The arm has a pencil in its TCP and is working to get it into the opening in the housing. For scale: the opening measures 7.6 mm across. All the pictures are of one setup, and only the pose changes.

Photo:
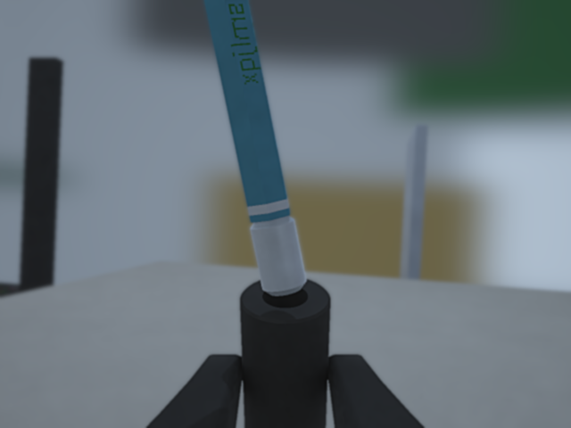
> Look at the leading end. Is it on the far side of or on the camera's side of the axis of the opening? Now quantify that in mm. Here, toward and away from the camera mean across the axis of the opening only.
4.1 mm to the camera's side
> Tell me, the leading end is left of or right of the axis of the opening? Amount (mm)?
0.1 mm right
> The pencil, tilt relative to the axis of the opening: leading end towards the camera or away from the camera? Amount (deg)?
13° towards
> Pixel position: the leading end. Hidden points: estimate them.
[285, 290]

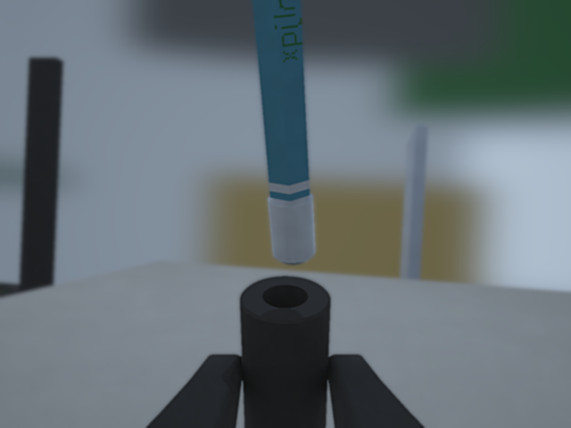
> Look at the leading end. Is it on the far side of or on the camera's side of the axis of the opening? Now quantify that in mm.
1.5 mm to the far side
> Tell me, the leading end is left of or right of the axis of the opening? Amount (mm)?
1.5 mm right
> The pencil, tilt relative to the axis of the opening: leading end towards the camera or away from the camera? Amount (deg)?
5° away
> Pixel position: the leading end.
[294, 256]

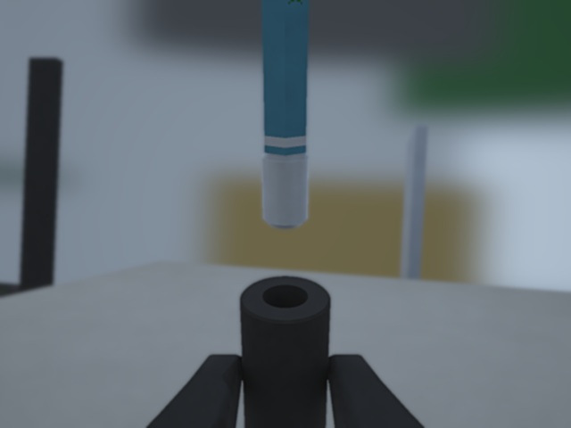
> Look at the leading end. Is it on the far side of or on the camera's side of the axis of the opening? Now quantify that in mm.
0.0 mm
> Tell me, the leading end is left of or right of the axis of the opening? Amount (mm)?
0.0 mm
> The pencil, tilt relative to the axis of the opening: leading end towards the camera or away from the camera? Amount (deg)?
0°
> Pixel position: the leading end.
[285, 223]

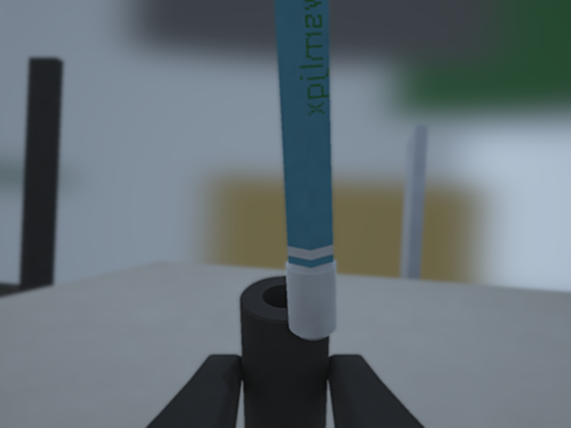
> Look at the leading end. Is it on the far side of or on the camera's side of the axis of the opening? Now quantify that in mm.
10.2 mm to the camera's side
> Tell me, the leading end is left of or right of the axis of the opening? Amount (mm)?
4.4 mm right
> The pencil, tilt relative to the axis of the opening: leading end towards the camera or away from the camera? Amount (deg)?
2° towards
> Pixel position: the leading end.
[313, 330]

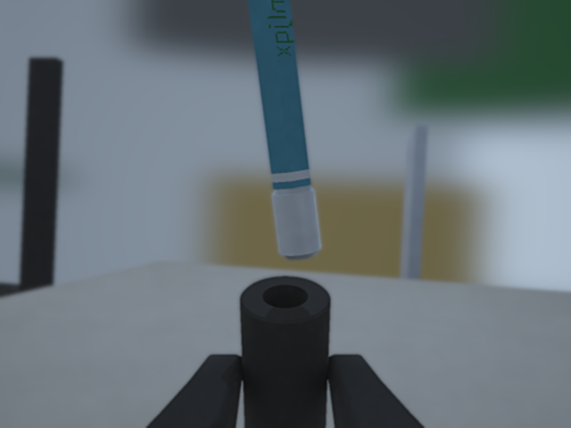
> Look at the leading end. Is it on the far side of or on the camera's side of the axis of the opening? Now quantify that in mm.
1.9 mm to the far side
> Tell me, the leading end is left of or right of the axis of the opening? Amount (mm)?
2.5 mm right
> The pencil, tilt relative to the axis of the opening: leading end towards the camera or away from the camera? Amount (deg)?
11° towards
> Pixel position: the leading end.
[300, 255]

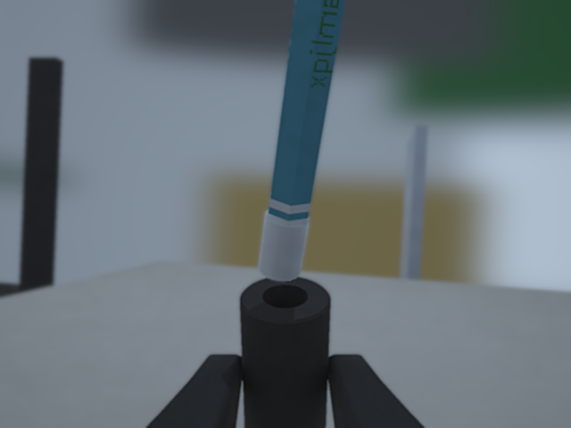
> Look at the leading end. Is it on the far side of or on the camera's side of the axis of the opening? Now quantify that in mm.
0.7 mm to the far side
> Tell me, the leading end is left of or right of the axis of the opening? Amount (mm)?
1.0 mm left
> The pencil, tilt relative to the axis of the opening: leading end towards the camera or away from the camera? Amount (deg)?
5° away
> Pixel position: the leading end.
[278, 273]

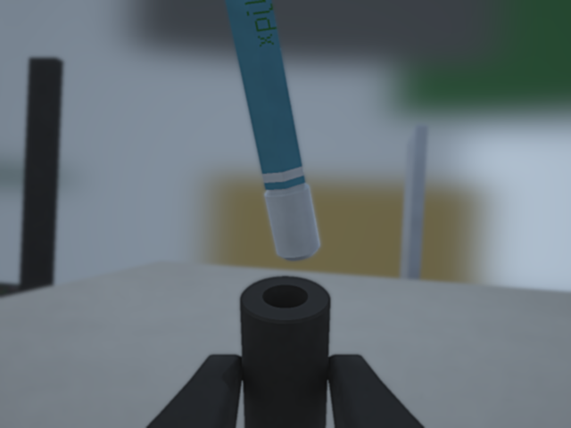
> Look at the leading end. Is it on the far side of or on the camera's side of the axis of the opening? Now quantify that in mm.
1.3 mm to the camera's side
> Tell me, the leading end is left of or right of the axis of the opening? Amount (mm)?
2.3 mm right
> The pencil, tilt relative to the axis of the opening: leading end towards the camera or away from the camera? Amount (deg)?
4° towards
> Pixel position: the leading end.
[299, 254]
